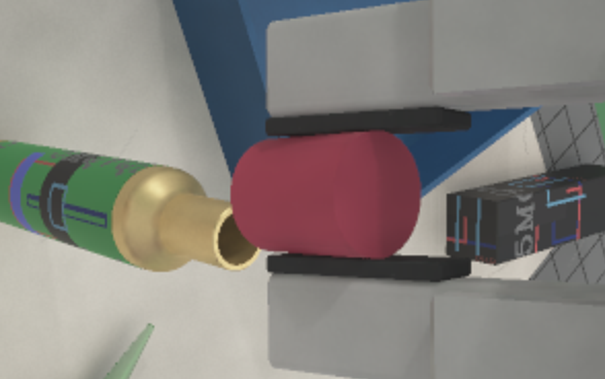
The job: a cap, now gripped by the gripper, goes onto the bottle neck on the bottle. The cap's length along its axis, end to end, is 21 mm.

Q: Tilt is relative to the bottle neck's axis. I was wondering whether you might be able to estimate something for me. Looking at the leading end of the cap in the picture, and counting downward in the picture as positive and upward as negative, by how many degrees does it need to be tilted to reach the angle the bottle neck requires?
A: -7°

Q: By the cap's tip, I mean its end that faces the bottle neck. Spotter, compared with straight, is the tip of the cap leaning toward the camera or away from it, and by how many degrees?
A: Away from the camera, 2°

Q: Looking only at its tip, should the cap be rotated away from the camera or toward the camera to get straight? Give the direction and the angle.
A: Toward the camera, 2°

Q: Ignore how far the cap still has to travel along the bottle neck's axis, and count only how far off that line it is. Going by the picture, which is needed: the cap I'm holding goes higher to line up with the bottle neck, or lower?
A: lower

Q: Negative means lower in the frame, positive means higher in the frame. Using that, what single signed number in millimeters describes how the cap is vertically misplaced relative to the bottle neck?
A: +7.8 mm

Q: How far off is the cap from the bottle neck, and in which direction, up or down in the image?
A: 7.8 mm up

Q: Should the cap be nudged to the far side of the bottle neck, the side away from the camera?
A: Yes
